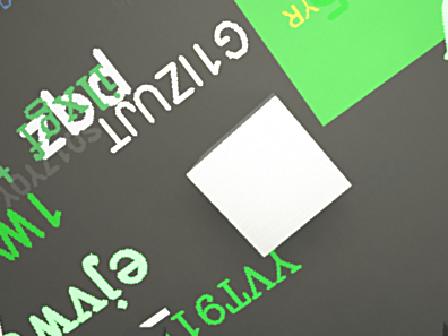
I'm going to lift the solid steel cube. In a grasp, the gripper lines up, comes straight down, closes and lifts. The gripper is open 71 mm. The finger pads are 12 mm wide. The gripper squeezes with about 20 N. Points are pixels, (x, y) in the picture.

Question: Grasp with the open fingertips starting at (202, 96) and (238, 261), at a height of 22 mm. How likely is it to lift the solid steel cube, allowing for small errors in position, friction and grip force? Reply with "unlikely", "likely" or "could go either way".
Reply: unlikely
